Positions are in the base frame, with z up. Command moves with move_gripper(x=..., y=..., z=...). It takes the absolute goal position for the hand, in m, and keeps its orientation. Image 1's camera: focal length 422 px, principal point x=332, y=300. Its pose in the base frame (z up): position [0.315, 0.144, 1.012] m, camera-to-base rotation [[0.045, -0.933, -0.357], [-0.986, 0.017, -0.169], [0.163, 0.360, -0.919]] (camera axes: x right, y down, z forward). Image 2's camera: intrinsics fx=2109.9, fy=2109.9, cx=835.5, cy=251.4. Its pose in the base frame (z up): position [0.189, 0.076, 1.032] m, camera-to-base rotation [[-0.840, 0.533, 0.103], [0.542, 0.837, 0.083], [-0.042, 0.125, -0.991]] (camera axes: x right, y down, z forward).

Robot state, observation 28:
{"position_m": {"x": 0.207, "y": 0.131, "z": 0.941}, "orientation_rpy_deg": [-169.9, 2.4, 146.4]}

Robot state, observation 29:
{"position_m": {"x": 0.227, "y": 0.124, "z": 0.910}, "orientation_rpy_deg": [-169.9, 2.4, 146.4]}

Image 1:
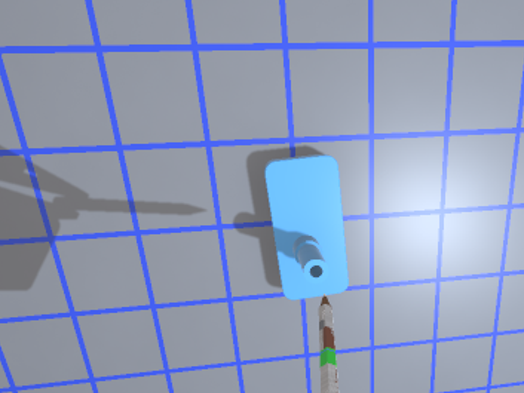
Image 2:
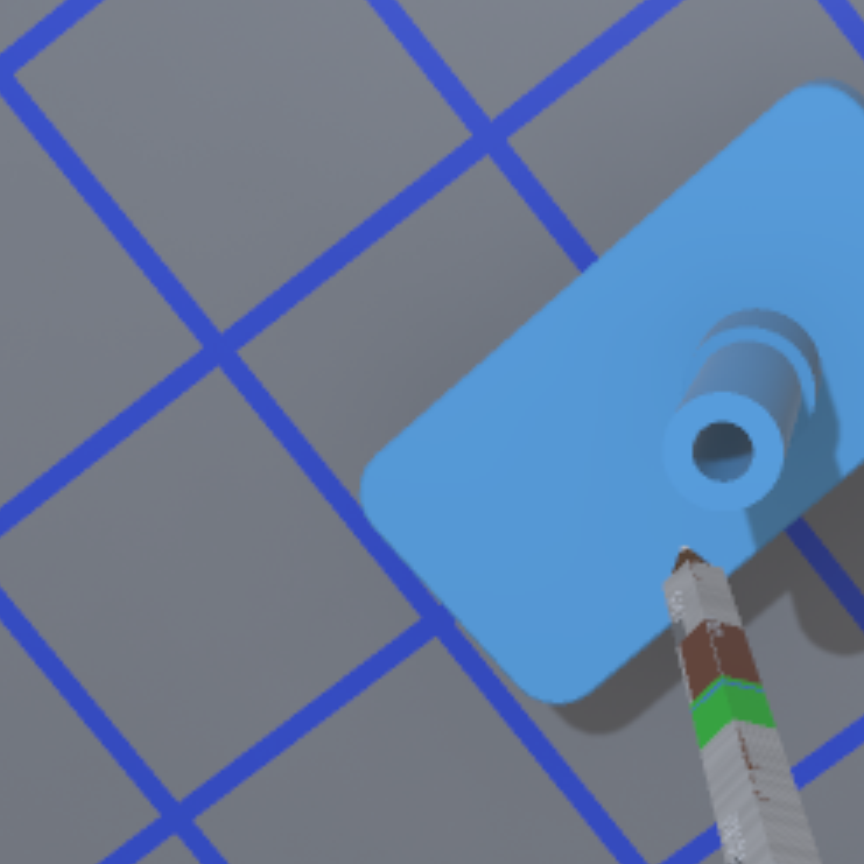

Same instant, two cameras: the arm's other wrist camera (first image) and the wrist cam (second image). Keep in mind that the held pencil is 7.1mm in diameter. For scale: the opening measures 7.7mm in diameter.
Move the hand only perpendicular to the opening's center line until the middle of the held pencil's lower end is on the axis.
move_gripper(x=0.226, y=0.123, z=0.910)

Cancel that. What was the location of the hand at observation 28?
{"x": 0.207, "y": 0.131, "z": 0.941}

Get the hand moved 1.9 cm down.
move_gripper(x=0.227, y=0.124, z=0.891)
